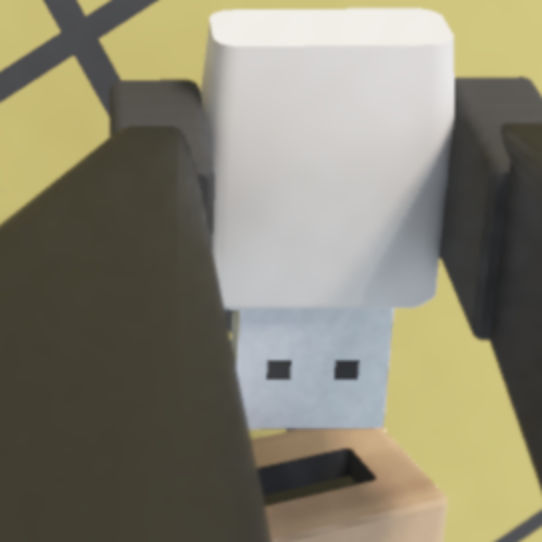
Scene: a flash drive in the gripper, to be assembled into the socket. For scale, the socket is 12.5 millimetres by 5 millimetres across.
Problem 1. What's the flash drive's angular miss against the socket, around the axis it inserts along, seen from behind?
19.6 degrees clockwise
